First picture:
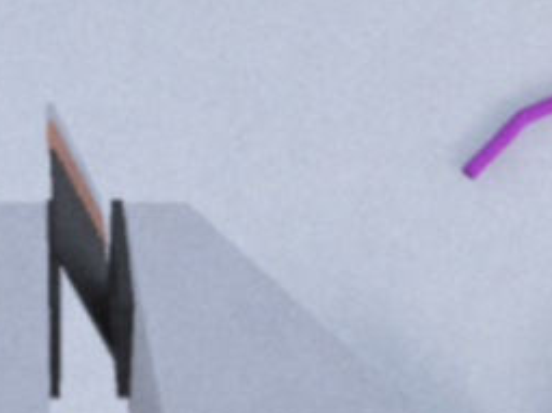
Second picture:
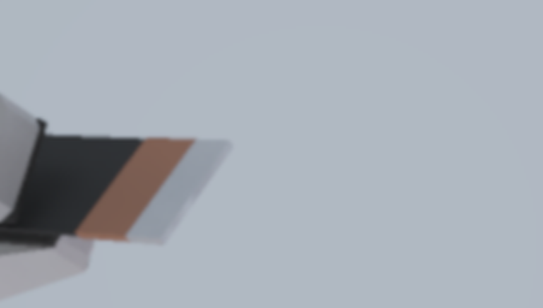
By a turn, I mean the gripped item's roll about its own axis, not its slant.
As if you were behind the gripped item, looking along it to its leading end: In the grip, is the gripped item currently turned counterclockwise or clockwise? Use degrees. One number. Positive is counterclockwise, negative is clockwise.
25
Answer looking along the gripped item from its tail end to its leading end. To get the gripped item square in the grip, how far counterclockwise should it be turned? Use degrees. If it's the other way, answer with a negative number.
-25
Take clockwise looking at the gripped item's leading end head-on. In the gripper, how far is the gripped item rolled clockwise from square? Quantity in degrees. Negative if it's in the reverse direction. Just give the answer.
25
